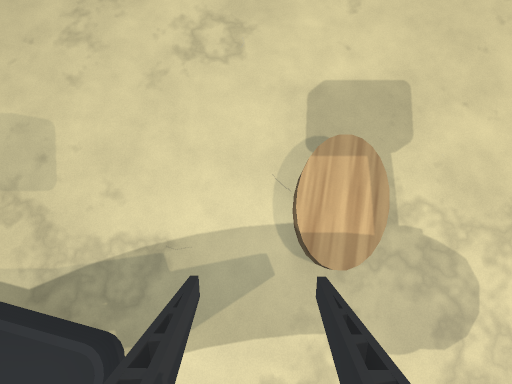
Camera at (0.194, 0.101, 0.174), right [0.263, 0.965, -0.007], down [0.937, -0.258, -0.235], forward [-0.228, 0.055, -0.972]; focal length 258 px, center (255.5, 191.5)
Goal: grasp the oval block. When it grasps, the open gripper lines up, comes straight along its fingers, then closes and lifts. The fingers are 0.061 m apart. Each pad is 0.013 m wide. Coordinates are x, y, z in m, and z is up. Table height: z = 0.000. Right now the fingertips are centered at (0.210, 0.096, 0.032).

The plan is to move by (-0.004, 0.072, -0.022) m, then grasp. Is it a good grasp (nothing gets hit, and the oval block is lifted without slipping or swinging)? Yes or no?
No

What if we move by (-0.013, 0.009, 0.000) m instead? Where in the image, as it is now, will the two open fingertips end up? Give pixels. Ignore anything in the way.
(210, 256) and (325, 257)

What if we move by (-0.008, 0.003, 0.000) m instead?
(201, 268) and (316, 269)

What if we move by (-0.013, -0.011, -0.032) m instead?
(188, 264) and (282, 264)

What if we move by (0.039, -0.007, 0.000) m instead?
(202, 372) and (328, 373)

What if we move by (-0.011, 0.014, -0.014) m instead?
(224, 257) and (328, 257)

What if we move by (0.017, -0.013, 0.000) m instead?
(181, 327) and (302, 328)
